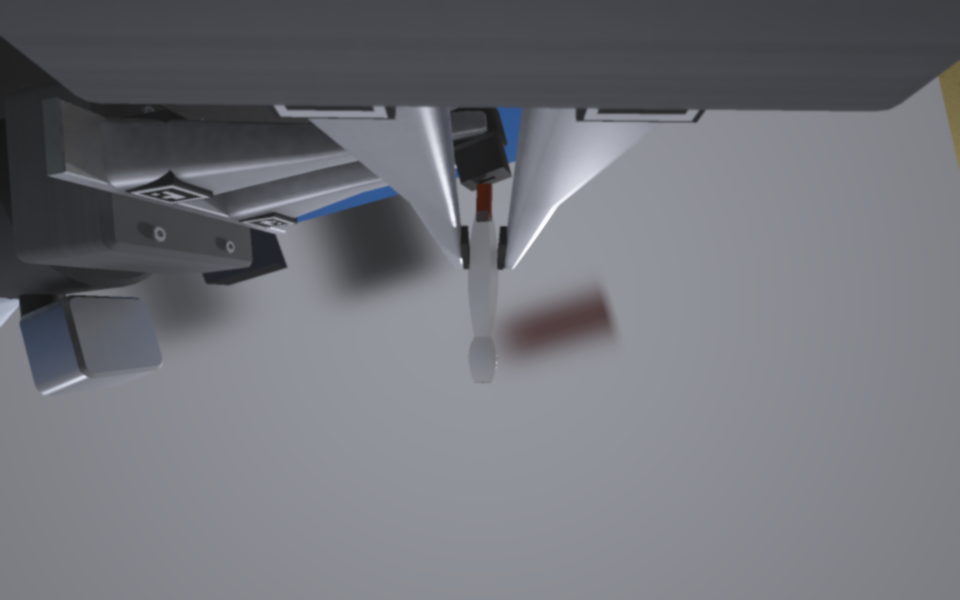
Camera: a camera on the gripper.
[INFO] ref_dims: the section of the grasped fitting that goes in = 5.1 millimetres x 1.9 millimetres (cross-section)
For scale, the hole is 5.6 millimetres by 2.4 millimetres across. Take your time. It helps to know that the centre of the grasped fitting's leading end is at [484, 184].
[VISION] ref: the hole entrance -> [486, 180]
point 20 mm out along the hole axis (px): [502, 236]
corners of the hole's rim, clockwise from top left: [478, 182], [493, 176], [495, 178], [480, 183]
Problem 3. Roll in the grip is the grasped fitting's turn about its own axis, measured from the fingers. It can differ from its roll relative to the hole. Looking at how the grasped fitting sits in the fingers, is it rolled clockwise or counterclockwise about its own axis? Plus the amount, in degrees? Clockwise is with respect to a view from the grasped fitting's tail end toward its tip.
Unclear from this view: probably between 11° counterclockwise and 42° counterclockwise. A closer look or another angle would help.
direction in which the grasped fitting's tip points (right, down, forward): [0.01, -1.00, 0.07]
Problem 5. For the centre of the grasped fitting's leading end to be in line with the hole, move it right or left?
right
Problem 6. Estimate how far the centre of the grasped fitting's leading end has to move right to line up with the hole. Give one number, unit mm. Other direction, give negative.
1.2
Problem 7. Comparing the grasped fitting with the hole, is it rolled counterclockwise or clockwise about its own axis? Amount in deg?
Unclear from this view: probably between 20° clockwise and 12° counterclockwise. A closer look or another angle would help.
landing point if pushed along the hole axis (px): [483, 182]
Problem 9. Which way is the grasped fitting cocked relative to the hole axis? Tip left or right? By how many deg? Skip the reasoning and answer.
15° right
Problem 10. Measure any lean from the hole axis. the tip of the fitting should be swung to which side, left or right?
left
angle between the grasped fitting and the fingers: 100°
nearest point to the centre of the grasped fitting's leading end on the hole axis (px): [487, 182]
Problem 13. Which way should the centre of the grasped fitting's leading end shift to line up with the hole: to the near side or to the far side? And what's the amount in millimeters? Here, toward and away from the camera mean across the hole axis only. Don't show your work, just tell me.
1.3 mm to the near side
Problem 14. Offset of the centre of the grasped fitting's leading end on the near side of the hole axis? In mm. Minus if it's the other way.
-1.3
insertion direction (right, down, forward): [-0.25, -0.96, 0.08]
